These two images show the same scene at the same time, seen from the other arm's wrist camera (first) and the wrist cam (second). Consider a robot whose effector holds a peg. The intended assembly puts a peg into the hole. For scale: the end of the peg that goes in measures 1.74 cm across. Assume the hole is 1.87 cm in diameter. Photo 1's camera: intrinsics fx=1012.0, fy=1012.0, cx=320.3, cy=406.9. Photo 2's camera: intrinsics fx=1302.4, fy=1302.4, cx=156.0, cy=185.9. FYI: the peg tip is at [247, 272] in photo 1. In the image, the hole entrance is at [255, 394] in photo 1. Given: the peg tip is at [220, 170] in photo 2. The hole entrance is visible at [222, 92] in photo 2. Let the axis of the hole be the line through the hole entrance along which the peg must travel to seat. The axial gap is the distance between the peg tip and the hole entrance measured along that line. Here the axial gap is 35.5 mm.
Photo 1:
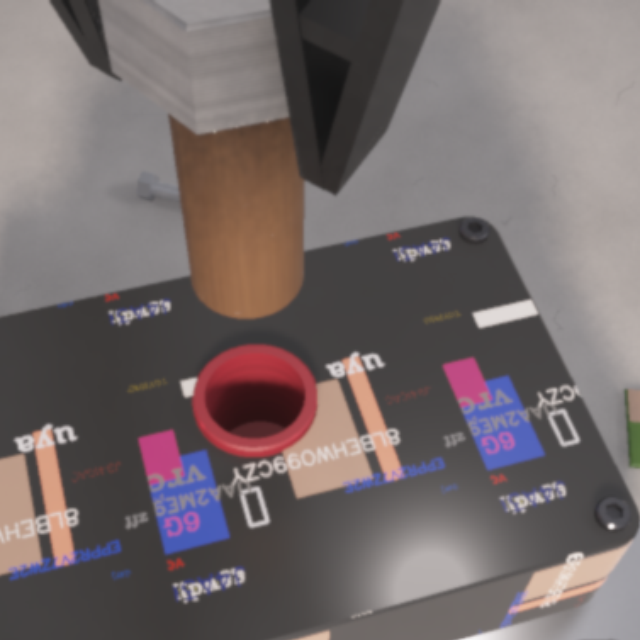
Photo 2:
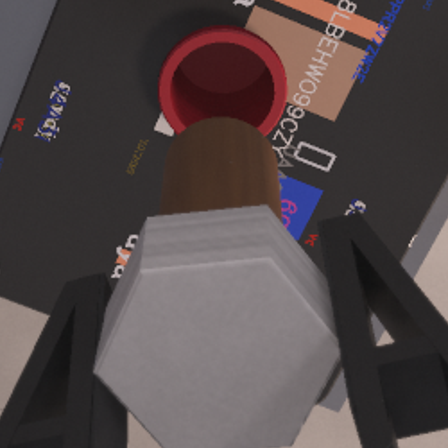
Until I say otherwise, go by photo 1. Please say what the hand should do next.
It's lined up and straight, so guide it straight in.
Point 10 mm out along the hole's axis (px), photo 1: [253, 364]
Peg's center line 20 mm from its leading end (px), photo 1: [241, 180]
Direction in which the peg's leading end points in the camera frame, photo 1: [-0.02, 0.52, 0.85]
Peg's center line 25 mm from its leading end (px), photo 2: [219, 242]
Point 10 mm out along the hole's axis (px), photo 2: [221, 111]
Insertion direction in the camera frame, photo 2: [0.05, -0.40, 0.91]
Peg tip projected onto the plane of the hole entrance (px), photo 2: [222, 92]
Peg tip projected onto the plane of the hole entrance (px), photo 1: [255, 394]

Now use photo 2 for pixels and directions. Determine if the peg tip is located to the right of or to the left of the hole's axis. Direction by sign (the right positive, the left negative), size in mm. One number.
0.0
